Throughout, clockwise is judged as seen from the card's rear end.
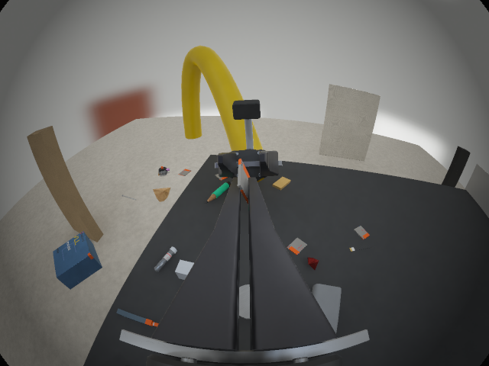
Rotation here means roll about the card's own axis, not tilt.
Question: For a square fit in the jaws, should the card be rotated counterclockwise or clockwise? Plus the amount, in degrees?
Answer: Clockwise, 22°
